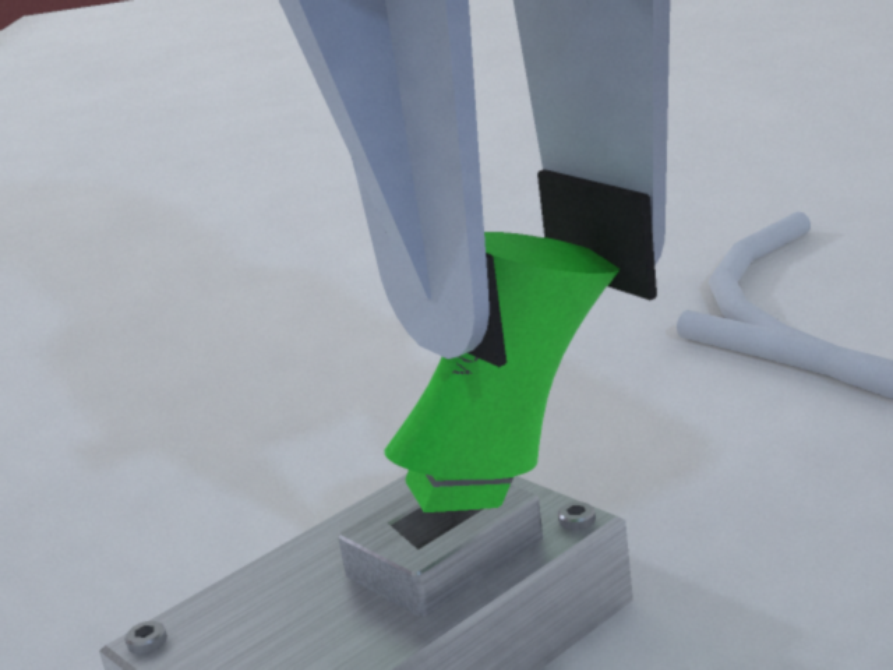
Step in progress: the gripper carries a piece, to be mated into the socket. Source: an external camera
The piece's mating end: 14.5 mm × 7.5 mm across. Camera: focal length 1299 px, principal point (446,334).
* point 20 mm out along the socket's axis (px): (420,401)
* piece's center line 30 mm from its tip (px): (522,309)
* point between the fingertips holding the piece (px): (529,312)
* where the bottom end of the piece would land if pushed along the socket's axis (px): (458,566)
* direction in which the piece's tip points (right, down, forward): [-0.33, 0.88, 0.34]
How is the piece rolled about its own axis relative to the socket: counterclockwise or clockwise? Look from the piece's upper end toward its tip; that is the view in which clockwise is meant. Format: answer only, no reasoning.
clockwise
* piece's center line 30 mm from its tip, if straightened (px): (417,302)
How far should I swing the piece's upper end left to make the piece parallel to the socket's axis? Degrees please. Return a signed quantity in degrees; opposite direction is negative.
27
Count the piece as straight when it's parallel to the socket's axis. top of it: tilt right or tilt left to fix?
left
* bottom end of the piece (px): (447,495)
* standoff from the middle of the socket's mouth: 12 mm
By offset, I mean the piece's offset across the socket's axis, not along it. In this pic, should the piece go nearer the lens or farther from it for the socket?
Farther
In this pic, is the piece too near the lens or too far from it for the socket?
Too near
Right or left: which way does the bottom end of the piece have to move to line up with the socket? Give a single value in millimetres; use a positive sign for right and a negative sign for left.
-2
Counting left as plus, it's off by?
-2 mm
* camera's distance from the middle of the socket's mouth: 20.6 cm
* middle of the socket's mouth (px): (438,514)
